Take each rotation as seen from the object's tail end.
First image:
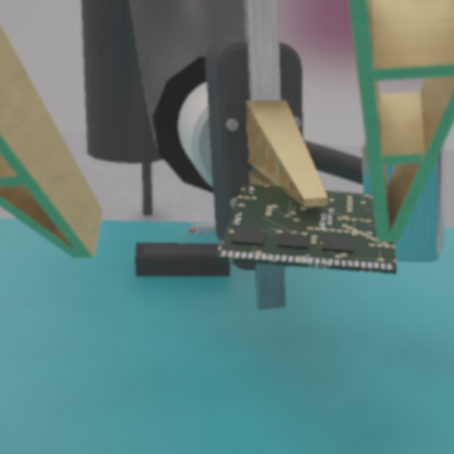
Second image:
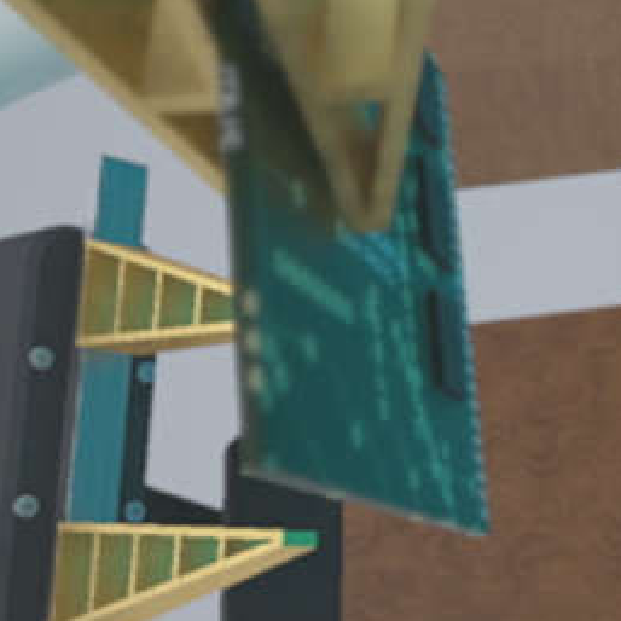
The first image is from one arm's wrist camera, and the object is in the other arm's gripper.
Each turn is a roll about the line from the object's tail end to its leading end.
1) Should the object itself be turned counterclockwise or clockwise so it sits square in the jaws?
Clockwise
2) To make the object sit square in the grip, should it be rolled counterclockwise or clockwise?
Clockwise
